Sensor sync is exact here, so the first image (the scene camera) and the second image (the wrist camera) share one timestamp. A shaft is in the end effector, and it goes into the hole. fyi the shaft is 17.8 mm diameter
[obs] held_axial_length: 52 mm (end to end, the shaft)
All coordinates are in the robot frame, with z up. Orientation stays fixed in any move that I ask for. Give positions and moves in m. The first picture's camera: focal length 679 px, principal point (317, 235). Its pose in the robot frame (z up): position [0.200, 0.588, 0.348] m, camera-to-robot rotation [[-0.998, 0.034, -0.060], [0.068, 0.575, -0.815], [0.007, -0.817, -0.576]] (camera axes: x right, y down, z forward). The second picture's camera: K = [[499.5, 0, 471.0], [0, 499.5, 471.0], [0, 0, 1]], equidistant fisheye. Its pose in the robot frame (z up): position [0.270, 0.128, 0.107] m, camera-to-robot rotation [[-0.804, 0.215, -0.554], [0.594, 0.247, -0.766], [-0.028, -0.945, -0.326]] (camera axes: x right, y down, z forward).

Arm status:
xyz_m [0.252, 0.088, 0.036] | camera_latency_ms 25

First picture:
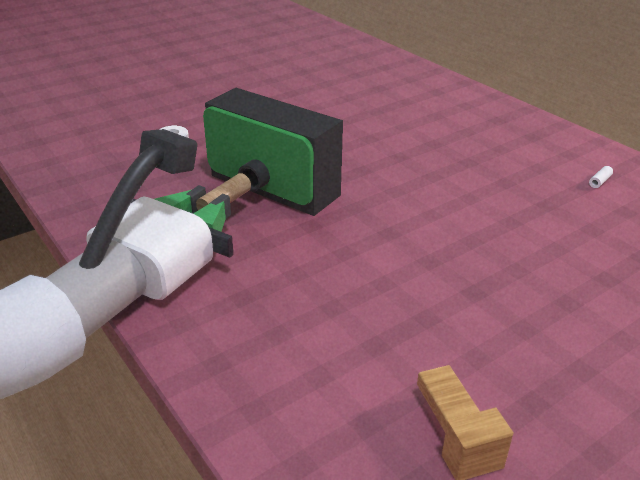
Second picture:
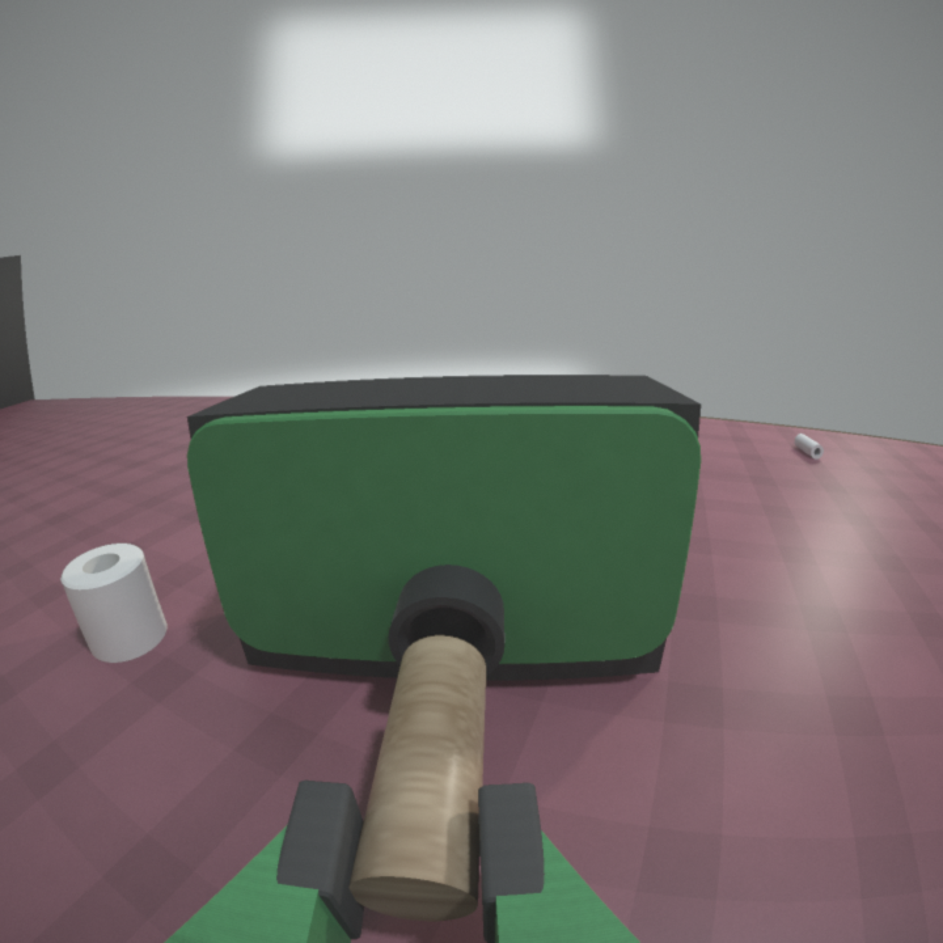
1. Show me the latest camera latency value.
25 ms
